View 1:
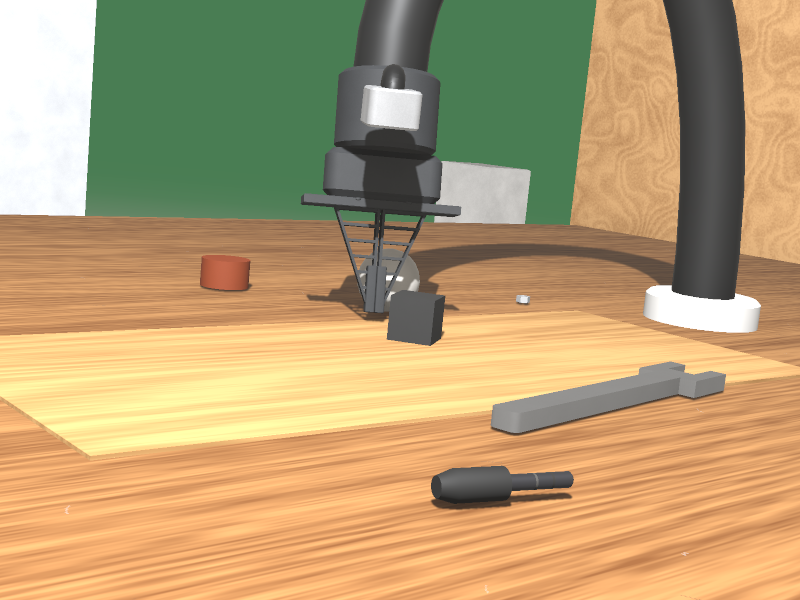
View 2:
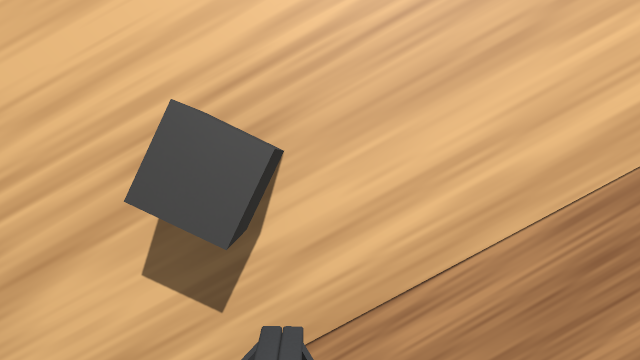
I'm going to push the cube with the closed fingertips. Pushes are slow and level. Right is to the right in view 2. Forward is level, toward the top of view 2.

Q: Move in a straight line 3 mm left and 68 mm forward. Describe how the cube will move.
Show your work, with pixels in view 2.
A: The push goes from (282, 337) to (271, 116).
In view 2, it goes mostly up.
The center of mass is at (213, 173). Projected to the push's height, it's at (220, 172).
The push's line passes right of the center of mass.
Pushing up, right of the center of mass, turns it counterclockwise.
Answer: It slides, and turns counterclockwise by about 55° (seen from above).

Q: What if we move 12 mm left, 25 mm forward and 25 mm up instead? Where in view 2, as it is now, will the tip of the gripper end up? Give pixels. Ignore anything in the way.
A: (222, 282)
